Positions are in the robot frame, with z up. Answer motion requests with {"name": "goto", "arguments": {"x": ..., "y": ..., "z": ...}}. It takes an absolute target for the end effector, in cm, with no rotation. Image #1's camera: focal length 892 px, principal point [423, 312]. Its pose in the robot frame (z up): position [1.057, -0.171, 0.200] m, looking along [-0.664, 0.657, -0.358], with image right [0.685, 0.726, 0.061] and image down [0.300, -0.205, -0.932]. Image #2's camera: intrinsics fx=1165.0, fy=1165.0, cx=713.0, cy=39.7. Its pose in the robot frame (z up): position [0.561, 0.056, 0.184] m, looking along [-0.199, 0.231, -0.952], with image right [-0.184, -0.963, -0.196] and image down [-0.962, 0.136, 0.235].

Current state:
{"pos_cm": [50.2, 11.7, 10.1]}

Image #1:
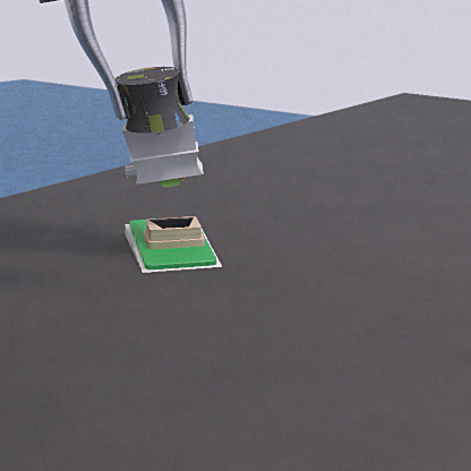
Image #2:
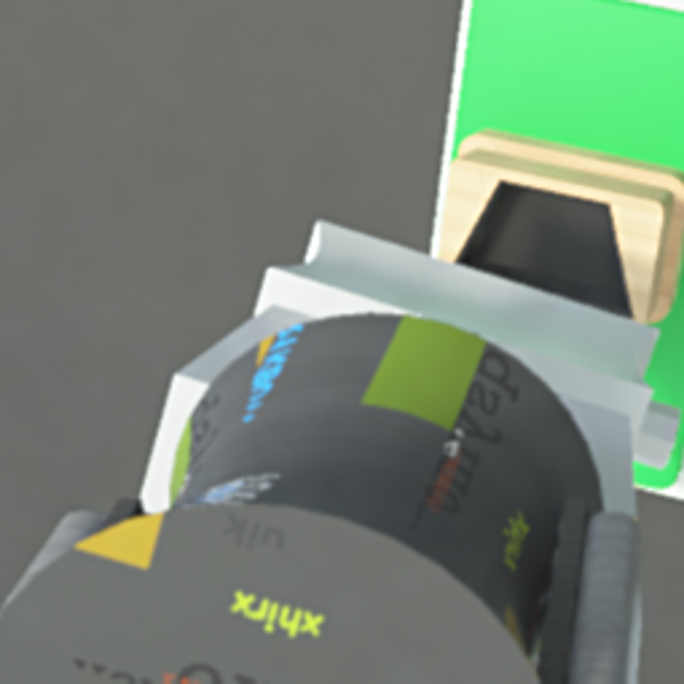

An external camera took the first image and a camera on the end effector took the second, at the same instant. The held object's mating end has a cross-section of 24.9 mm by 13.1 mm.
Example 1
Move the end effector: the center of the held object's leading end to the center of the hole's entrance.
{"name": "goto", "arguments": {"x": 50.2, "y": 11.7, "z": 7.3}}
